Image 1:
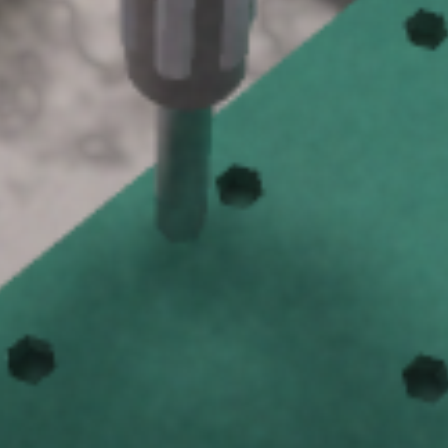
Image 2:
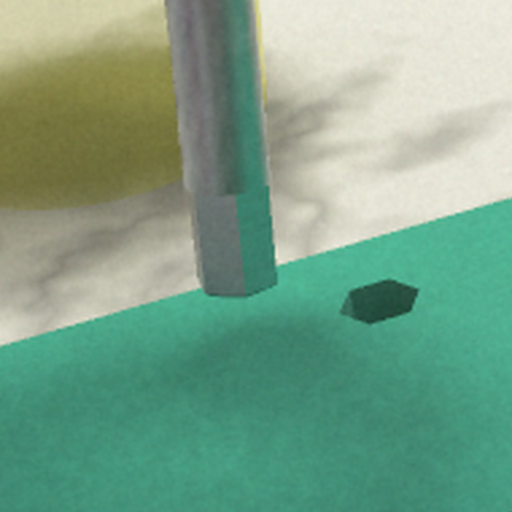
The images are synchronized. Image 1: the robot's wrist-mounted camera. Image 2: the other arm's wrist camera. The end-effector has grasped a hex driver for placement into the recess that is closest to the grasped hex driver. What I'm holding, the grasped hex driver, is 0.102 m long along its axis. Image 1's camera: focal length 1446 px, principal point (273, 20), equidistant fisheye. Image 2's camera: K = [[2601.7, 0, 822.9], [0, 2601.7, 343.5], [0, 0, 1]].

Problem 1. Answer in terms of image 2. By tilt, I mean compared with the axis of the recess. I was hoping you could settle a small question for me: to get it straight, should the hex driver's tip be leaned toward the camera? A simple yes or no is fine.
No
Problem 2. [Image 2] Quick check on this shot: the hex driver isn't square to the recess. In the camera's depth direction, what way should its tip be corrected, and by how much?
Away from the camera, 9°
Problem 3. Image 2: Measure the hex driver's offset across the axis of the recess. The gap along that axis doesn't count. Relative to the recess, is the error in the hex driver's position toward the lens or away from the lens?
Toward the lens
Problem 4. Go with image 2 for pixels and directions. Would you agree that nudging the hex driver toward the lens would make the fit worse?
Yes
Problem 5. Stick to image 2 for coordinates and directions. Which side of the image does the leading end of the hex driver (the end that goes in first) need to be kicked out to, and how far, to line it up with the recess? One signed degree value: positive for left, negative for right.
-7°
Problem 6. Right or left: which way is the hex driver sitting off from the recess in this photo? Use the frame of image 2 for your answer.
left
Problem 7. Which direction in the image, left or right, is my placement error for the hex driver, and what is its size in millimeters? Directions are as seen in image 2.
Left, 12 mm
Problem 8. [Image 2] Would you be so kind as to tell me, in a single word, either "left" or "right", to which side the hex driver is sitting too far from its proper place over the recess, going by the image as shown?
left
